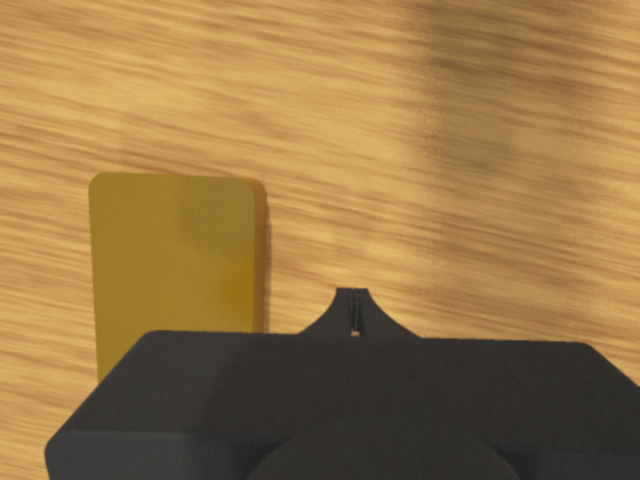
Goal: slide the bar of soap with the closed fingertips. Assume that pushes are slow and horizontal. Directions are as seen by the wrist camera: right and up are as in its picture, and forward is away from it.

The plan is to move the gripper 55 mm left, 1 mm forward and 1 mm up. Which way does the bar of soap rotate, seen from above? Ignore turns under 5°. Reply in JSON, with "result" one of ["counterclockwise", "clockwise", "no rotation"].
{"result": "no rotation"}

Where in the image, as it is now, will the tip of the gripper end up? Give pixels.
(211, 298)

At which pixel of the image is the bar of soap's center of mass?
(186, 290)
